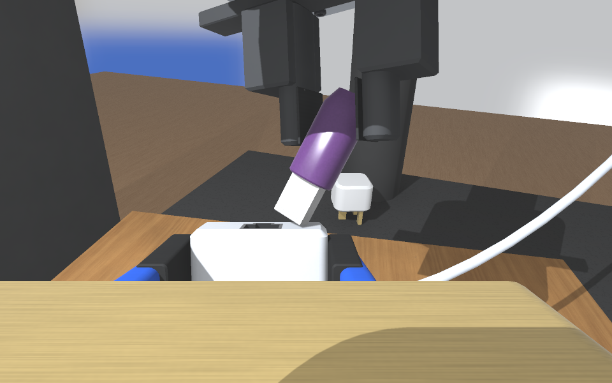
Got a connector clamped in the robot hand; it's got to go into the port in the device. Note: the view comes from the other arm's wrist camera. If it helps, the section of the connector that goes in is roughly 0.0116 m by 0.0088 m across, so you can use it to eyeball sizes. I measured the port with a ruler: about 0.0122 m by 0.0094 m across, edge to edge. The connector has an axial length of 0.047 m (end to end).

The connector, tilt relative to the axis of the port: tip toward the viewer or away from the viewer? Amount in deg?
Away, 5°
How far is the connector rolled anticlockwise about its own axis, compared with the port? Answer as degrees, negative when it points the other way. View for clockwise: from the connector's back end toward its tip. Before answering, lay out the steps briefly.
Across its tip, its midline runs from (277, 209) to (303, 225)
Matched to the port, that would run from (275, 209) to (304, 224)
So it's rolled about 25° clockwise
Answer: -25
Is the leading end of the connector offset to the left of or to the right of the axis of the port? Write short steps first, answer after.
Tip at (290, 217), port at (261, 226)
Gap along the axis ≈ 3.0 mm
Pushed straight in, it lands at (290, 225)
Its miss has a component of 28.6 px to the right
Scale that way ≈ 2.82 px/mm
Offset = 28.6 / 2.82 = 10.1 mm
Answer: Right
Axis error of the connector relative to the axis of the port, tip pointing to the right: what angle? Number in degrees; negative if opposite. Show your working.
Tip at (290, 217)
30 mm back along its center line: (329, 141)
If it were straight, that would be at (290, 132)
The difference has a component of 39.2 px to the right
At about 2.87 px/mm, that's 39.2 / 2.87 = 13.7 mm
Its back end leans asin(13.7 / 30) = 27° that way, so its tip points to the left
Answer: -27
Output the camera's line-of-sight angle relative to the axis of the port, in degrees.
79°
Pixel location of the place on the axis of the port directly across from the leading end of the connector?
(261, 217)
